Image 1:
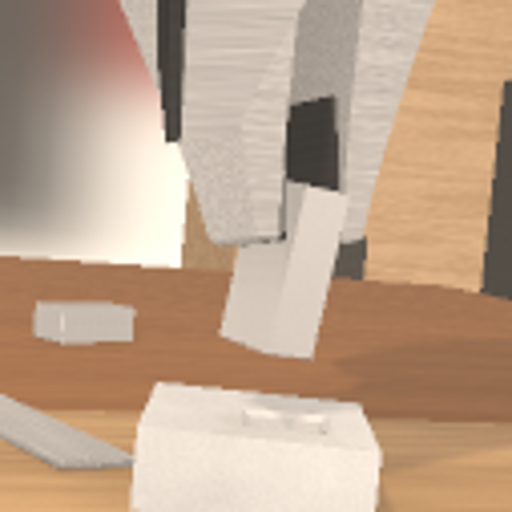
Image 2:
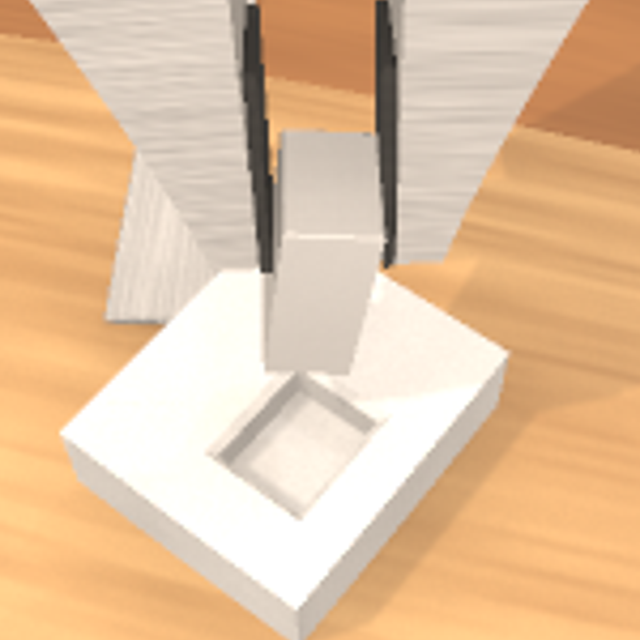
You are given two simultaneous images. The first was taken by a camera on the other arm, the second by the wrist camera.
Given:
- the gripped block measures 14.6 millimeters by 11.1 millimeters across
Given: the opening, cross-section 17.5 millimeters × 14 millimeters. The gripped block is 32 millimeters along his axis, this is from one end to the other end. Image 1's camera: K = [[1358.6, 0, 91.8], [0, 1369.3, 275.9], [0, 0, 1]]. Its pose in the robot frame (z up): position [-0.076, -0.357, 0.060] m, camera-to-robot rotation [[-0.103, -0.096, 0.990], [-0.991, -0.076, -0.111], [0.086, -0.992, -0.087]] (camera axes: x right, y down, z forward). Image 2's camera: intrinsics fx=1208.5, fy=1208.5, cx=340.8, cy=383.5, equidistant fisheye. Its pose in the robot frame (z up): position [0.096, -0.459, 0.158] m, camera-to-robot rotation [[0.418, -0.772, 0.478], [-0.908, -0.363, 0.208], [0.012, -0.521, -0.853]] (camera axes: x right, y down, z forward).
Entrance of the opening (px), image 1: (286, 421)
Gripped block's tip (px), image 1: (264, 348)
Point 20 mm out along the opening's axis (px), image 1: (297, 313)
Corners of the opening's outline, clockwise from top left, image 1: (248, 408), (322, 416), (327, 434), (248, 425)
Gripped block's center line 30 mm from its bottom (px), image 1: (300, 192)
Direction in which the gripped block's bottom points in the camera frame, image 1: [-0.21, 0.97, 0.10]
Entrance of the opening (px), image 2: (298, 434)
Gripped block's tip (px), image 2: (305, 325)
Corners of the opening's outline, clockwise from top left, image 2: (298, 364), (378, 417), (298, 509), (217, 451)
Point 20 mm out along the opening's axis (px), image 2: (295, 354)
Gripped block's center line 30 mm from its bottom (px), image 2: (330, 190)
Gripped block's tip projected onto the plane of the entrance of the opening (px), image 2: (306, 373)
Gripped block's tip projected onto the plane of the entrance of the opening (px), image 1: (258, 410)
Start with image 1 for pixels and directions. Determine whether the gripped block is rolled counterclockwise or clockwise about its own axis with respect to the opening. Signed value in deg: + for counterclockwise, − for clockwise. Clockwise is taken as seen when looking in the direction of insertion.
40
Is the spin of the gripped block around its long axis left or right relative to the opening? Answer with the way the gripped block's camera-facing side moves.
Right
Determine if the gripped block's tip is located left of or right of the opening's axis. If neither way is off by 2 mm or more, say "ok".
Left
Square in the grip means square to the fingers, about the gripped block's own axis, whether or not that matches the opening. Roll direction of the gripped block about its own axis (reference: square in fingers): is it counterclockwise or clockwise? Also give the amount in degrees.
0 degrees
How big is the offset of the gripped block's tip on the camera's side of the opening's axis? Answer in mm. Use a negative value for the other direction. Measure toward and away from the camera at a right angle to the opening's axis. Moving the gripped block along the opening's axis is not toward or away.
-8.1
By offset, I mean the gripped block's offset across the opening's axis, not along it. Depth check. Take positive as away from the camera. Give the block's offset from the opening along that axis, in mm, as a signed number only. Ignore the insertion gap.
+8.1
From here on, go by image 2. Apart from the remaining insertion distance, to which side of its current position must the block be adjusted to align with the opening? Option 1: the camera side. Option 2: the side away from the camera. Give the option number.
1
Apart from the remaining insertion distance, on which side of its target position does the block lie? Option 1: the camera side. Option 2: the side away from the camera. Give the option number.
2
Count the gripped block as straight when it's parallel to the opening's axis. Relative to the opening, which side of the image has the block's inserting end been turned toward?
Left
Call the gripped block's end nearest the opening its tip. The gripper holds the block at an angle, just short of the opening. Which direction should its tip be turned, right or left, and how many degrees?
Right, 6 degrees
